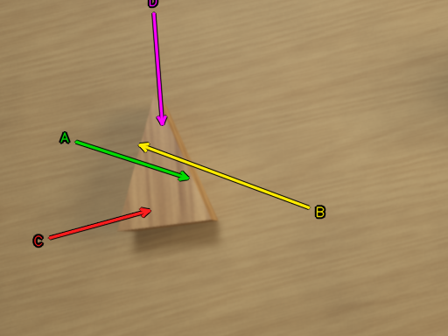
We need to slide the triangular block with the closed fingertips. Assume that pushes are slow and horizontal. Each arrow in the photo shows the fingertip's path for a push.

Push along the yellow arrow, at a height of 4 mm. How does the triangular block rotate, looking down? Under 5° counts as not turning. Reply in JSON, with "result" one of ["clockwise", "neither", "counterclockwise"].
{"result": "counterclockwise"}
